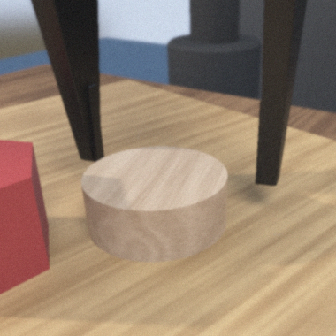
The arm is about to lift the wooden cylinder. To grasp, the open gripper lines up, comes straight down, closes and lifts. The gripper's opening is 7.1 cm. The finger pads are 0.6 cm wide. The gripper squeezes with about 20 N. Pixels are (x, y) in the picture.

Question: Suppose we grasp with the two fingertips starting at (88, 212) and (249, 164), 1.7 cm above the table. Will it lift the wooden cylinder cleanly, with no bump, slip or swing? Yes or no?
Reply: Yes
